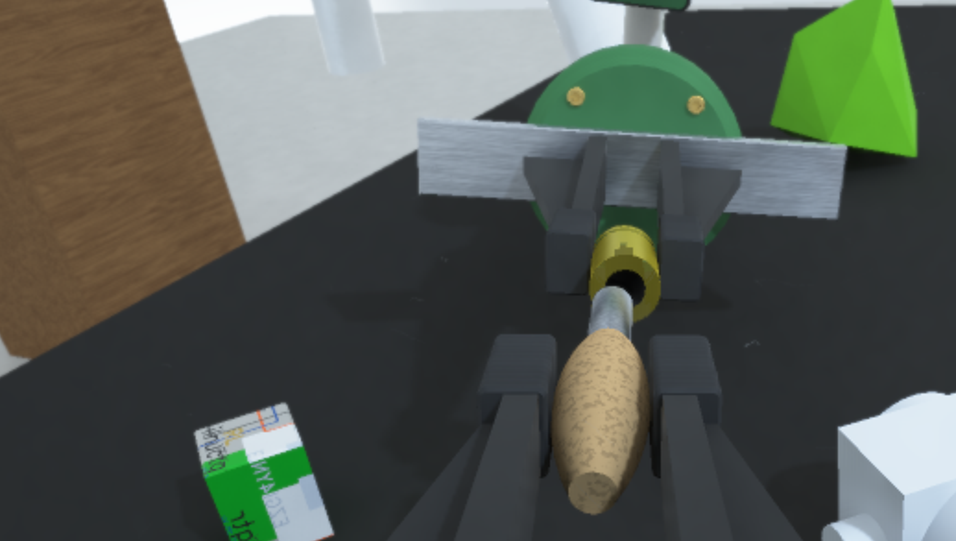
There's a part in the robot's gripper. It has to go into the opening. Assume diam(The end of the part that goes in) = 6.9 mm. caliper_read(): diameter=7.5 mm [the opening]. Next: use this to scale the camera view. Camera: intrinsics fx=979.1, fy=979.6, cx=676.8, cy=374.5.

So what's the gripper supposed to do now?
Tilt the part's tail end 2° right and 4° towards the camera, pivoting on its tip. Shift the part 2.2 mm right and 1.2 mm away from the camera. Then slide it straight in.
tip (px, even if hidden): (612, 303)
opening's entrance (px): (625, 289)
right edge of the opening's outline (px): (645, 289)
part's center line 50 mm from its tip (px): (597, 453)
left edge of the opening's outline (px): (604, 289)
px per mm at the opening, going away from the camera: 5.3
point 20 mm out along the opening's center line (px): (626, 325)
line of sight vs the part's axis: 22°
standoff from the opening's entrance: 11.9 mm
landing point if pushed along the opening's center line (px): (612, 282)
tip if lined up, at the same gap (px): (625, 309)
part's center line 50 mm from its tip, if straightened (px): (611, 428)
